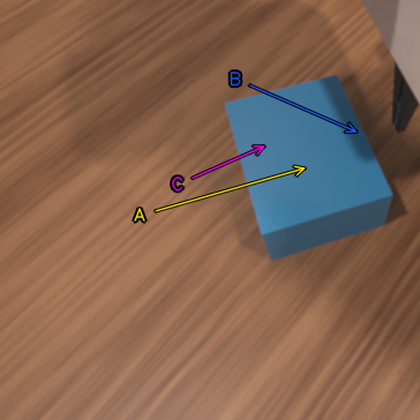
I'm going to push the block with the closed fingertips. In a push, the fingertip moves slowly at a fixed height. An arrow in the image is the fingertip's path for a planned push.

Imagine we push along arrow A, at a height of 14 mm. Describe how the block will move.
It slides along with almost no turn.
